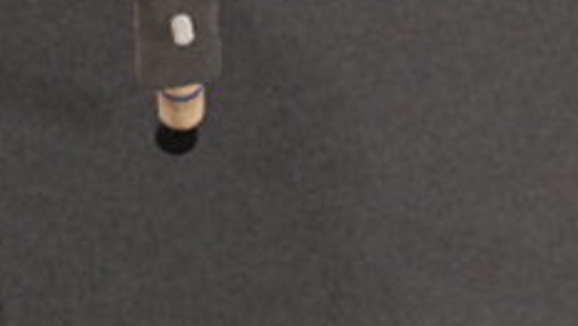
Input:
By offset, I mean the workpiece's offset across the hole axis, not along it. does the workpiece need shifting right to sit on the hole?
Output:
no

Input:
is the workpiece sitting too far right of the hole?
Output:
yes

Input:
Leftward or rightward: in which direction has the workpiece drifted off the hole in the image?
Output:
Rightward
